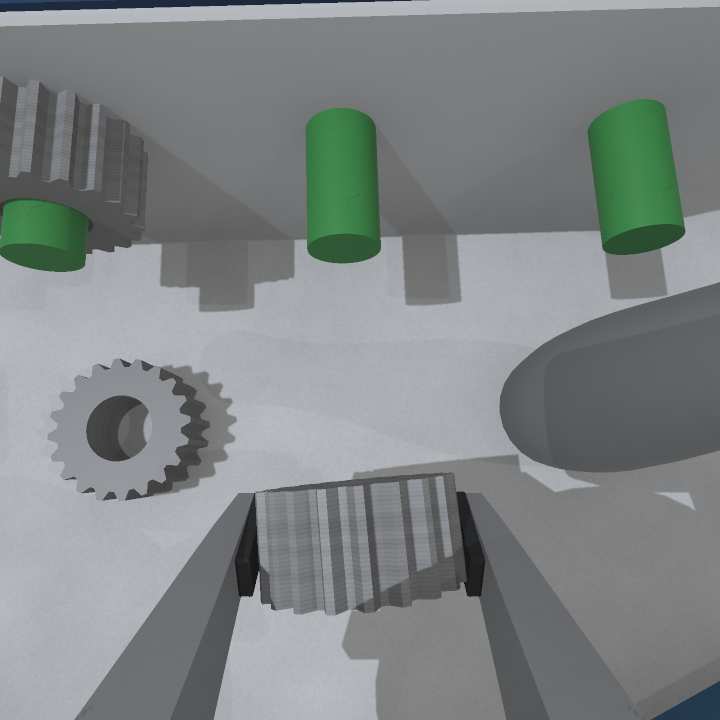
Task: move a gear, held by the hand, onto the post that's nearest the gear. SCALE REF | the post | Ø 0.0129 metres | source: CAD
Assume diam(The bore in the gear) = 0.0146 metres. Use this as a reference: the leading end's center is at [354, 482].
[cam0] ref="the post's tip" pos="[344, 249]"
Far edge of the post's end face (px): [344, 263]
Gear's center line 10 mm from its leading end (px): [360, 547]
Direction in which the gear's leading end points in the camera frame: [-0.09, -0.98, 0.19]
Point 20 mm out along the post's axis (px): [347, 362]
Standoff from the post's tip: 39.6 mm
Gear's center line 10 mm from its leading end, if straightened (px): [356, 547]
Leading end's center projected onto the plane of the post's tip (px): [347, 250]

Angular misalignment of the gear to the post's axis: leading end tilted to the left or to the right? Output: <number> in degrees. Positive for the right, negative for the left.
-4

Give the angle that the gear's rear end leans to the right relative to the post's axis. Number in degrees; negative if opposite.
+4
